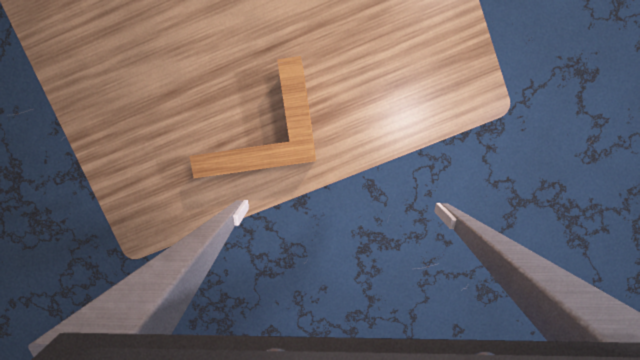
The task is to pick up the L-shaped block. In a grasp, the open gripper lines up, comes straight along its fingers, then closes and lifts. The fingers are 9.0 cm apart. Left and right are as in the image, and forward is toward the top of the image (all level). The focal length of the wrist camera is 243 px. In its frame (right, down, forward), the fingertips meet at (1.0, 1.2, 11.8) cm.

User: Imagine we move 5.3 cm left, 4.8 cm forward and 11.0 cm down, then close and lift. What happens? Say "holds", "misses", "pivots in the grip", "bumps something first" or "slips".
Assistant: holds
